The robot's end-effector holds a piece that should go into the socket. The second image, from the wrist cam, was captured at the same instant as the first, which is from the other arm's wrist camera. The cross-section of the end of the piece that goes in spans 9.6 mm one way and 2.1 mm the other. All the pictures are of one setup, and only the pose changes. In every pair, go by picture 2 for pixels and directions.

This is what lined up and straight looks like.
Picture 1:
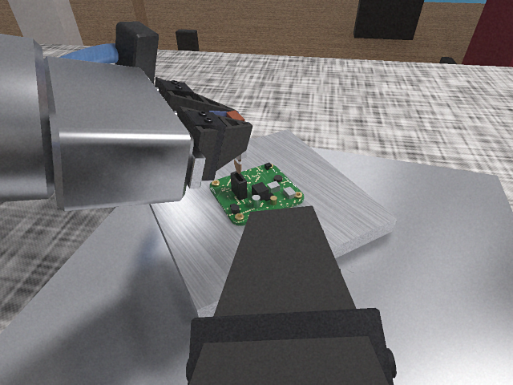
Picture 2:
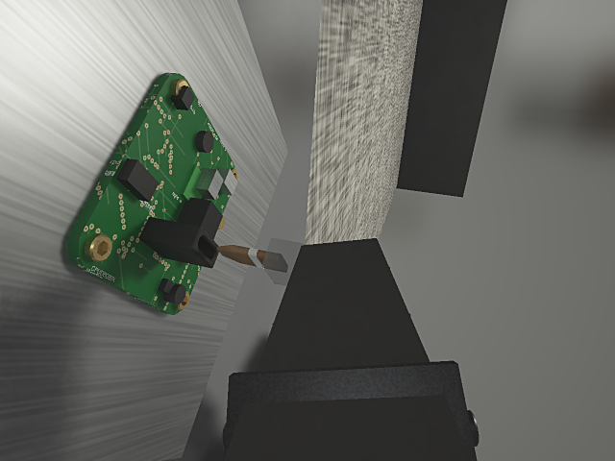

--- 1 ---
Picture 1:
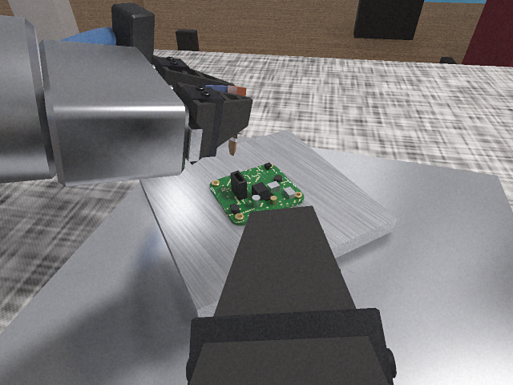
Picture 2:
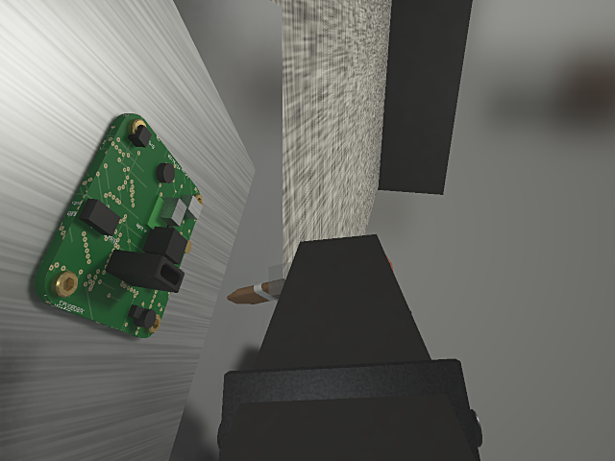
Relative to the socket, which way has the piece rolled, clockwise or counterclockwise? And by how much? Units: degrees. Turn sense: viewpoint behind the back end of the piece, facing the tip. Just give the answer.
0°

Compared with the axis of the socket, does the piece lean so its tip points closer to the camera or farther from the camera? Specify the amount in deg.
11° farther

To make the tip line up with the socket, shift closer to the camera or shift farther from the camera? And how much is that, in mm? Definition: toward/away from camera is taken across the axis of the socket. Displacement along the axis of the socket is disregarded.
1 mm farther

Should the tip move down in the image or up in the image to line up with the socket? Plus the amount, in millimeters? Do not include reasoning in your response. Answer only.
4 mm up
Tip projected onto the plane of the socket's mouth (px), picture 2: (167, 289)

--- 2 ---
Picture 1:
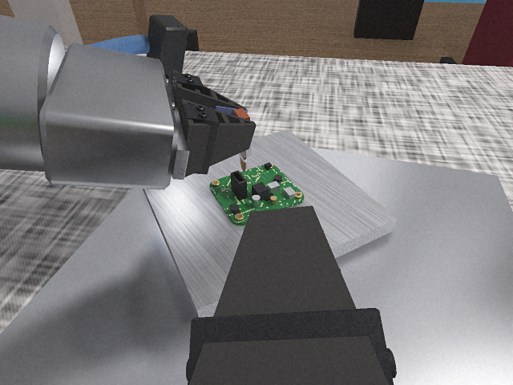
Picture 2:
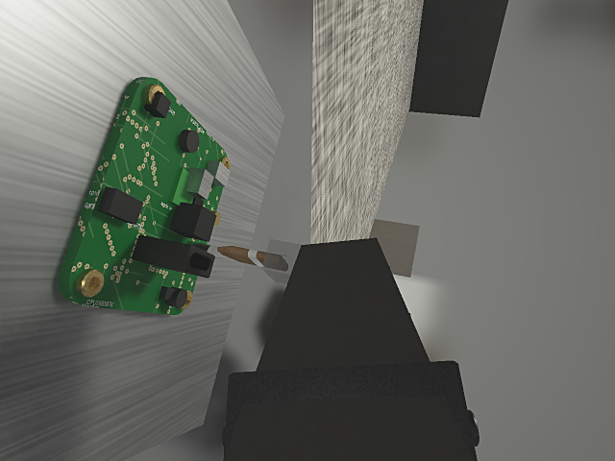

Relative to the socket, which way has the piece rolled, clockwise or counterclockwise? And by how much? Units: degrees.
7° clockwise

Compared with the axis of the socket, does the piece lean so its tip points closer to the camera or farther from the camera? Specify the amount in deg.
0°

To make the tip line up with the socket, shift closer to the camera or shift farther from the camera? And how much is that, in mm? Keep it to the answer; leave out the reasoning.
1 mm closer

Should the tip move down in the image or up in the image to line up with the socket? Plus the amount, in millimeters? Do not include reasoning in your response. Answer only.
4 mm down
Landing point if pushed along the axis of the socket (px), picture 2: (205, 248)
